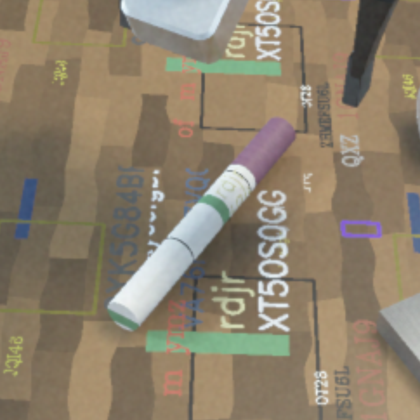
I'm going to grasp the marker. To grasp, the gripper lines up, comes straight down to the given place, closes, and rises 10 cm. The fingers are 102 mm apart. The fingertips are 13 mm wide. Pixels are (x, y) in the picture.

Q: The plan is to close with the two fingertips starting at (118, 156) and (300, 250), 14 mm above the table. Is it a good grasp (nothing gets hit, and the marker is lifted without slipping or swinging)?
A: No.
